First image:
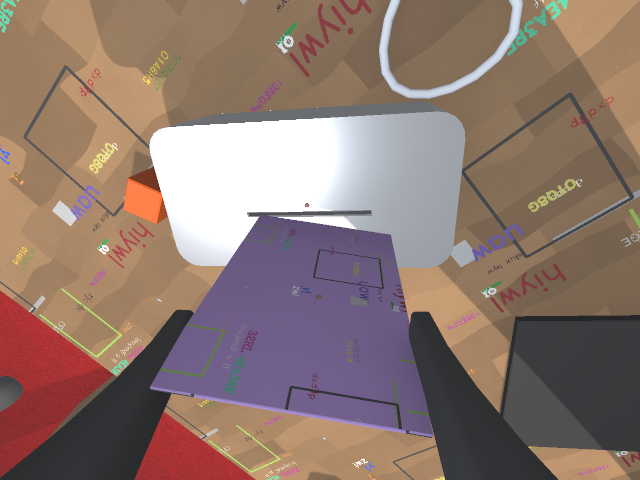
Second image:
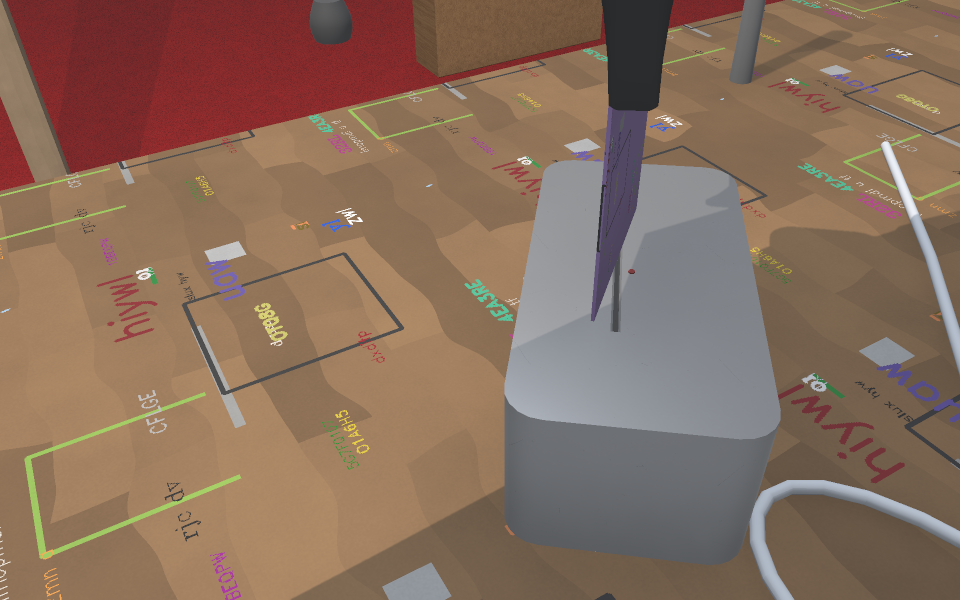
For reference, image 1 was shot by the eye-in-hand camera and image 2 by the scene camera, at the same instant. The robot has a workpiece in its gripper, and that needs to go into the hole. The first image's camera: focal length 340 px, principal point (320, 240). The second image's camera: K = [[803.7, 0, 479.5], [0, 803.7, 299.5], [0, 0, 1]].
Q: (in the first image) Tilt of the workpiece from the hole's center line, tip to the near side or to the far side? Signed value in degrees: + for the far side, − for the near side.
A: 1
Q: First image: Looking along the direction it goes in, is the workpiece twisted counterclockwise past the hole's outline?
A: No.
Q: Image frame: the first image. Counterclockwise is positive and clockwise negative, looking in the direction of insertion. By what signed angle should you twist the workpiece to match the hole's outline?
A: +11°
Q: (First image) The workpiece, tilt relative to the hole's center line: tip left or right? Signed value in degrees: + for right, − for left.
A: -2
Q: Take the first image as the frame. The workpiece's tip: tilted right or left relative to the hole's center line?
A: left
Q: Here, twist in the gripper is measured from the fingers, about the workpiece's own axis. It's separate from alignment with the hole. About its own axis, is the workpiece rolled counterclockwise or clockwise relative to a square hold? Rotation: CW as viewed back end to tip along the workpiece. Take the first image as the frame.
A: clockwise
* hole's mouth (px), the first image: (307, 214)
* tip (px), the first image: (325, 225)
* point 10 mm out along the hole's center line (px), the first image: (303, 222)
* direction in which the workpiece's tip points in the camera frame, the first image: [0.10, -0.44, 0.89]
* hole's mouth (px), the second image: (617, 271)
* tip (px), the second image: (615, 260)
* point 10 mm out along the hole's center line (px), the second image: (620, 242)
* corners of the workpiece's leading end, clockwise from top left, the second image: (632, 210), (635, 211), (595, 318), (591, 317)
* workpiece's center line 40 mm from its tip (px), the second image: (628, 131)
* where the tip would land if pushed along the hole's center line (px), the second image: (612, 288)
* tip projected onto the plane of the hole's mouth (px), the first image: (327, 216)
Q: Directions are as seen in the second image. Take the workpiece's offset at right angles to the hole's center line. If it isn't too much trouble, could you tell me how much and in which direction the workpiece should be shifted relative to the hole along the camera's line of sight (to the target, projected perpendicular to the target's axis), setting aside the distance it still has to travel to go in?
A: 8.8 mm away from the camera
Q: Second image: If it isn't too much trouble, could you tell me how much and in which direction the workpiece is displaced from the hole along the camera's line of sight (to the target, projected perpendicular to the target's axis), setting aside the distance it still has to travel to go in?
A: 8.8 mm toward the camera
